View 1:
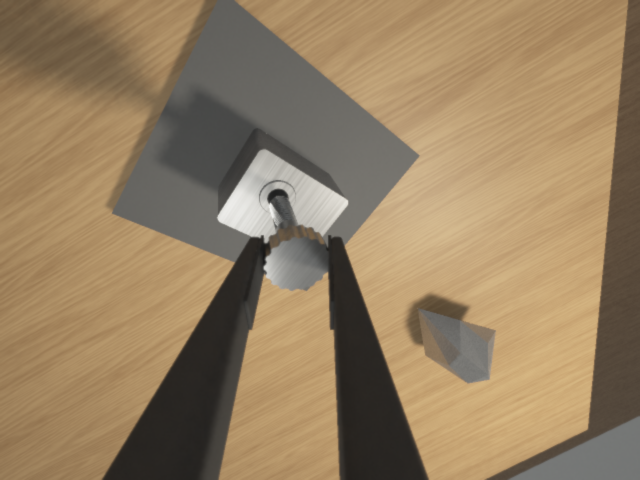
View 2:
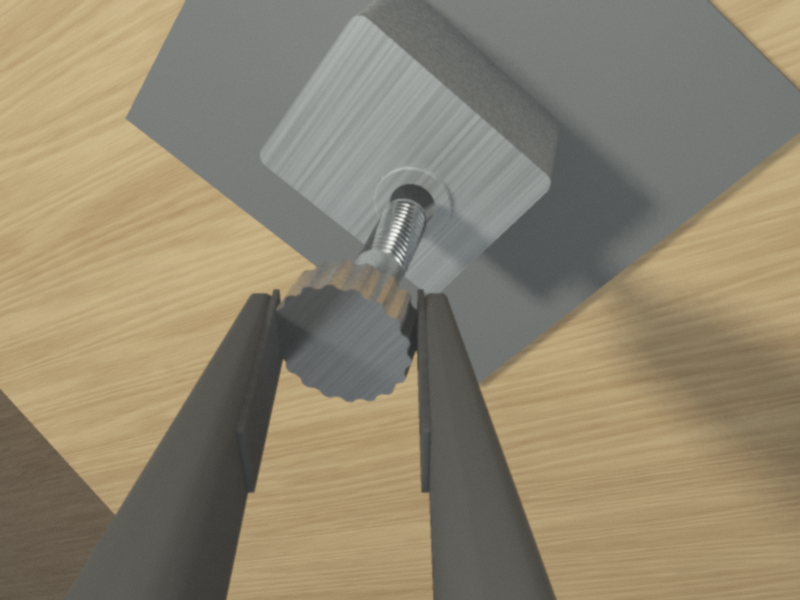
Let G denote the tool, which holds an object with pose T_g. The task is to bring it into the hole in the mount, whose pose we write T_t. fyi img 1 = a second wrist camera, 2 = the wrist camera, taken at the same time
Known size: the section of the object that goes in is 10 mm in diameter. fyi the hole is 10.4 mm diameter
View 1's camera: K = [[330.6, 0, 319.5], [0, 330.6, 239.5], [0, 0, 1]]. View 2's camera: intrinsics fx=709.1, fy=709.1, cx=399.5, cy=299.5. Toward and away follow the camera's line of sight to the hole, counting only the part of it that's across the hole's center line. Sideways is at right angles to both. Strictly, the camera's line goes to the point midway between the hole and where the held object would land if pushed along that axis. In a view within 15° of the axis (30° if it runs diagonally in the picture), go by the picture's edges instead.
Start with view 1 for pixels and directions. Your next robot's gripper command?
It's lined up and straight, so guide it straight in.
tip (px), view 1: x=279, y=204
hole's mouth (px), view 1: x=278, y=198
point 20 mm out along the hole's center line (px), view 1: x=284, y=219
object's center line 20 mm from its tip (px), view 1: x=286, y=227
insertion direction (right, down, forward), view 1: [-0.24, -0.55, 0.80]
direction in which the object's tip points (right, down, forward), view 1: [-0.24, -0.55, 0.80]
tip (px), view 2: x=405, y=218
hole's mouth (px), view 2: x=412, y=205
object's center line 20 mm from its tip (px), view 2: x=381, y=265
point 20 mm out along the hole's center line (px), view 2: x=389, y=249
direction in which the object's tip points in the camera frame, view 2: [0.24, -0.55, 0.80]
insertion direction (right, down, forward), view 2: [0.24, -0.55, 0.80]
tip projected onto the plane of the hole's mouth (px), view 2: x=412, y=205
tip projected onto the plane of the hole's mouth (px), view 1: x=277, y=198
